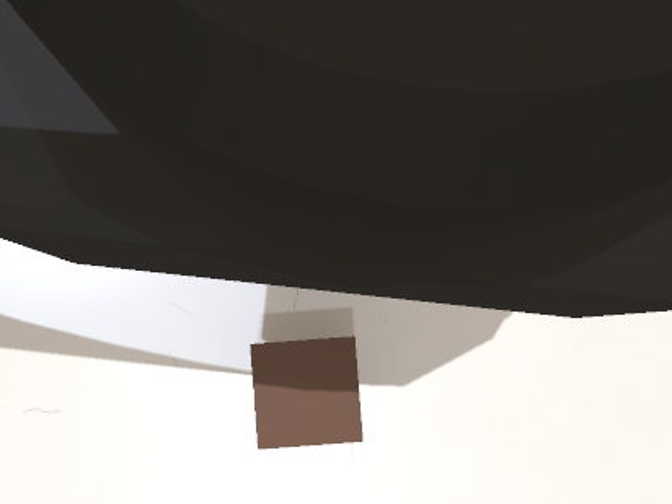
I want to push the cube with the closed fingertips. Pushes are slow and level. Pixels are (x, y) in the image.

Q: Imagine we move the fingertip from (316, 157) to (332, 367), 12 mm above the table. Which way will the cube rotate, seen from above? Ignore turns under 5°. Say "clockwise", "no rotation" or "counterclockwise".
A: clockwise
